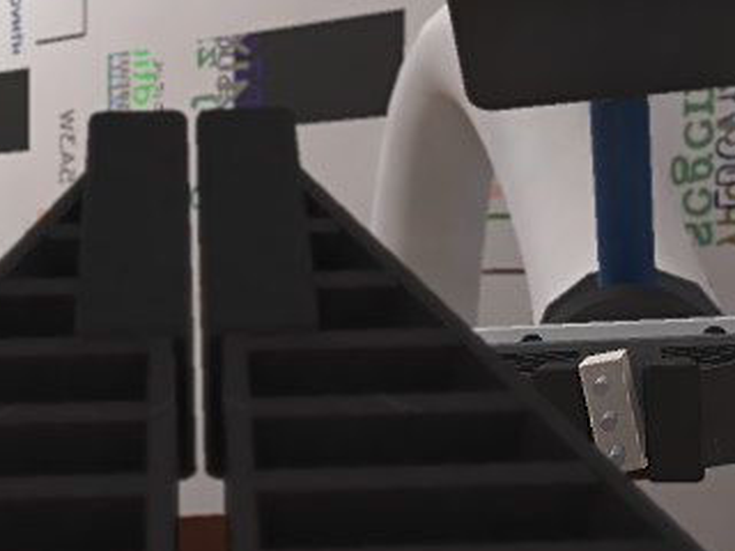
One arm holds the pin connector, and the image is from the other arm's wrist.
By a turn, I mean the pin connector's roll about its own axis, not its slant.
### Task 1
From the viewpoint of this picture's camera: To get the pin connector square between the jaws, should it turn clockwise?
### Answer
Yes
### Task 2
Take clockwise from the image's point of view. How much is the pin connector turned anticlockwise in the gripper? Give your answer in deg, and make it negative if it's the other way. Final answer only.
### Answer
10
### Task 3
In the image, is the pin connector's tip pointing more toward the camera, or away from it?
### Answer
Toward
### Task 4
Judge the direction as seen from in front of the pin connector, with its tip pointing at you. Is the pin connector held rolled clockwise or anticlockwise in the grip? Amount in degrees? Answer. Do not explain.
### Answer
Anticlockwise, 10°
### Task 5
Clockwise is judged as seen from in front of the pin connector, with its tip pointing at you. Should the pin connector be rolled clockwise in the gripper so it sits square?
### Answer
Yes
